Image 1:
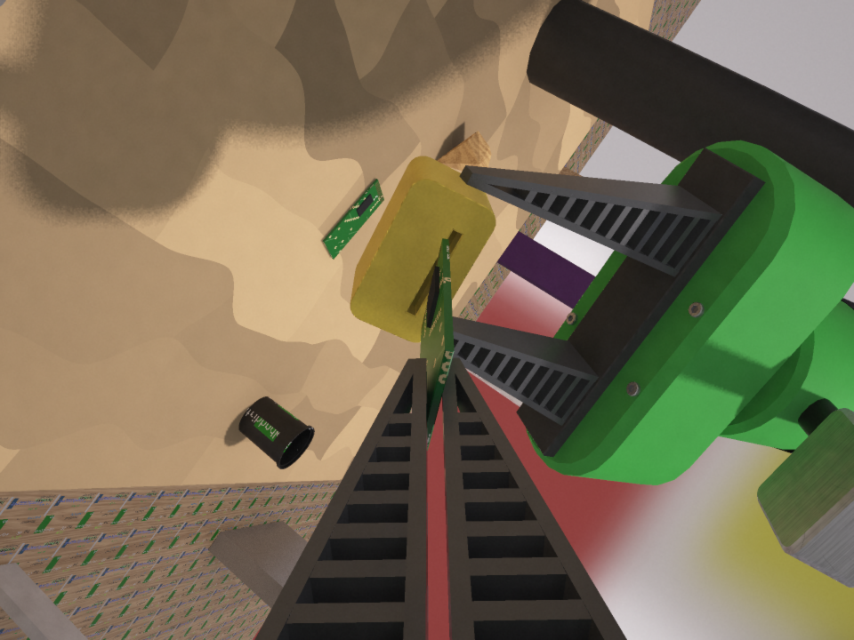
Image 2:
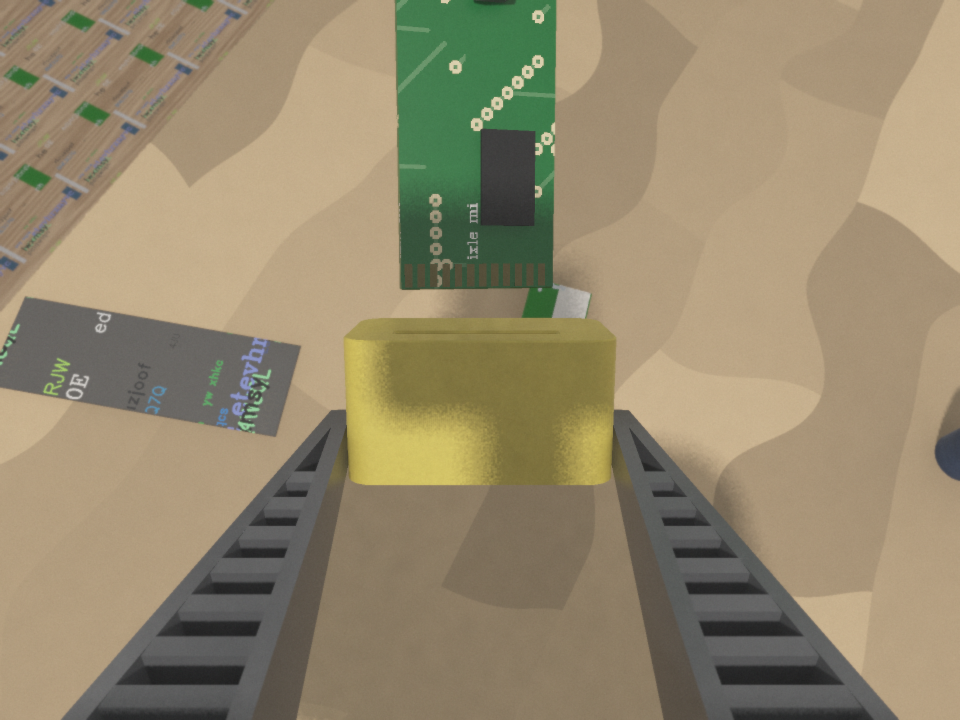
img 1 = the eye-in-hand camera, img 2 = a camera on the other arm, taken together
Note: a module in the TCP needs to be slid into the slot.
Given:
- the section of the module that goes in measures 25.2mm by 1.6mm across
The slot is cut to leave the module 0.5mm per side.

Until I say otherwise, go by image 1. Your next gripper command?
Tilt the module's back end 3° right, pivoting on its tip. Twist it 16° clockwise, as seen from its back end. Then guide it straight in.
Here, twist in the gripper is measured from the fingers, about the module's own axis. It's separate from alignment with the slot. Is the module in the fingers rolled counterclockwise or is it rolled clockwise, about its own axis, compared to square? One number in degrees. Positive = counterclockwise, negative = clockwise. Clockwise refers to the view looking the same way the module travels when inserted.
-13
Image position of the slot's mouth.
[433, 274]
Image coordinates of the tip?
[434, 284]
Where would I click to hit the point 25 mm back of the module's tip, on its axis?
[434, 330]
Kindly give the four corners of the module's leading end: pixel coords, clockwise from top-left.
[442, 237], [448, 239], [427, 328], [421, 327]
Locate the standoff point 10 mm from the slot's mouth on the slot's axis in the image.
[435, 291]
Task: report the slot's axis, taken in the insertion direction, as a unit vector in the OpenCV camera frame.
[-0.04, -0.47, 0.88]
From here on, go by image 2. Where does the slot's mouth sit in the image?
[476, 332]
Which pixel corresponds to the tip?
[477, 288]
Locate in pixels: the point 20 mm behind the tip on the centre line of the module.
[477, 161]
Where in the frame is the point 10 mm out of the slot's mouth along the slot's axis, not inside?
[476, 270]
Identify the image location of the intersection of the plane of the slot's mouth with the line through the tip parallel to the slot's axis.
[477, 331]
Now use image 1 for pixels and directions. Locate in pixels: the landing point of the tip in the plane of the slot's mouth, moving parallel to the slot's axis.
[433, 273]
